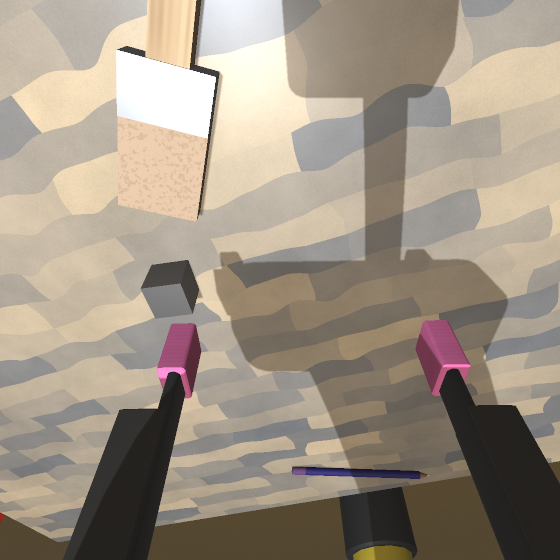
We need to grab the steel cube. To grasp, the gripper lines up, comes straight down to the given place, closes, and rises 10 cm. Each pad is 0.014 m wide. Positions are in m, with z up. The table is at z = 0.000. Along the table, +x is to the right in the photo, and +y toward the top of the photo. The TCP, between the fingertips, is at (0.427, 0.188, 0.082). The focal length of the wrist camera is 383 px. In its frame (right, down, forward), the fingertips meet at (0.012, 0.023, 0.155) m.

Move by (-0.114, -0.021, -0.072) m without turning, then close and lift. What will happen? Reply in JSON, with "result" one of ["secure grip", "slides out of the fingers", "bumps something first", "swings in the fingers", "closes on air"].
{"result": "bumps something first"}
